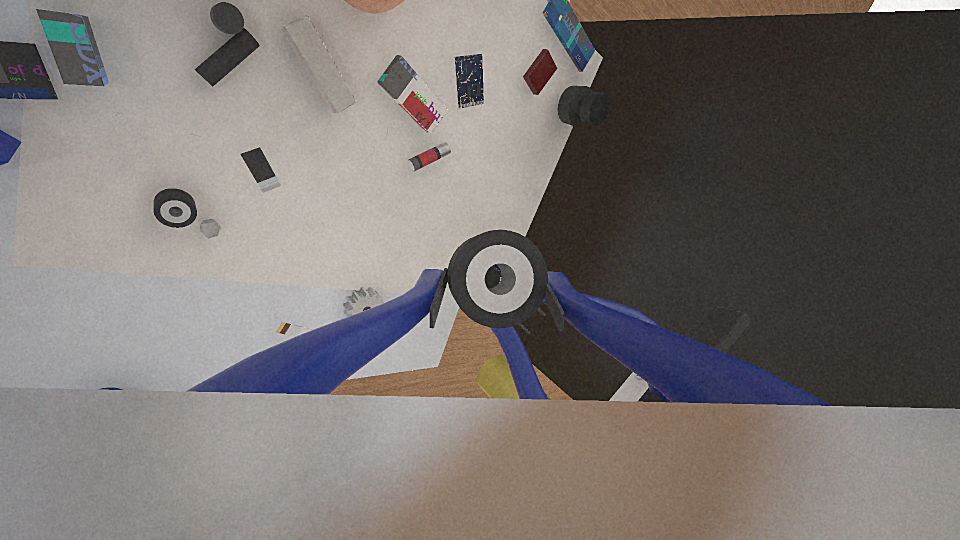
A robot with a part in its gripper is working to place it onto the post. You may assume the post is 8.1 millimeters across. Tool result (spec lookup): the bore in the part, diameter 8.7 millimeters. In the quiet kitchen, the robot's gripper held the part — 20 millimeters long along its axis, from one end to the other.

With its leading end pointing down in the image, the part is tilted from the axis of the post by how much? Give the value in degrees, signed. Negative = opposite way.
-7
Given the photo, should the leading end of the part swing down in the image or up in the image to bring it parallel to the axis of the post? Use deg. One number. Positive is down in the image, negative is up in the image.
+7
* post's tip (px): [488, 276]
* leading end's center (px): [488, 275]
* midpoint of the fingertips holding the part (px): [492, 275]
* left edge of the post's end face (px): [478, 276]
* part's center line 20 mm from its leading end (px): [500, 279]
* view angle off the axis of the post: 4°
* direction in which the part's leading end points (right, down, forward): [-0.14, -0.04, 0.99]
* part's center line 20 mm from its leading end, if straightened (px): [490, 269]
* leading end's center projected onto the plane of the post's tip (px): [488, 275]
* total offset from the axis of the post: 0.3 mm
